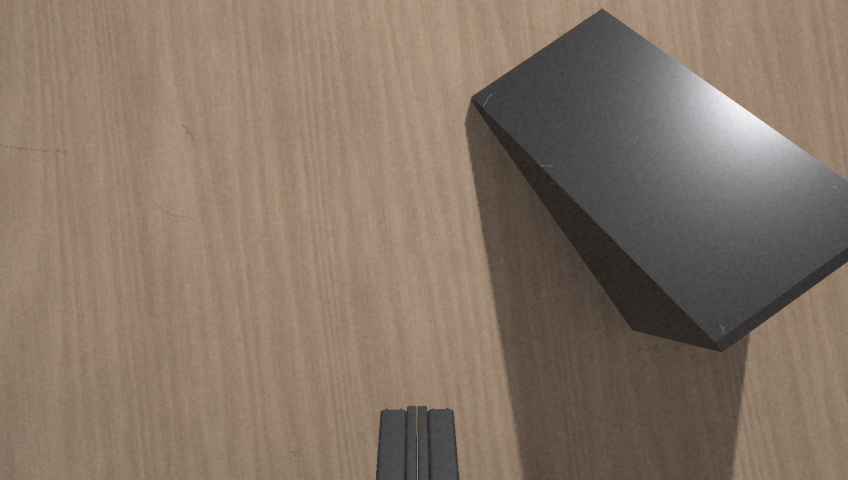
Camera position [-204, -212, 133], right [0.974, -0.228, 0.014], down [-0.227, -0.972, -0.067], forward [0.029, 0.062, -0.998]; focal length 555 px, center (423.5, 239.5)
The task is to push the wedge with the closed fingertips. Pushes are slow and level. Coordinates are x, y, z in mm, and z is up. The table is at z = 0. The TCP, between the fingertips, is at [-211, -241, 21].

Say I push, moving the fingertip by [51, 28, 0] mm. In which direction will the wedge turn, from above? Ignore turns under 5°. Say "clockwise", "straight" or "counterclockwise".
straight

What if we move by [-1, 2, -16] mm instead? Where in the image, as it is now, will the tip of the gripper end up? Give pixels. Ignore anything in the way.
[410, 402]

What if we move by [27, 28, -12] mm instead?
[505, 259]
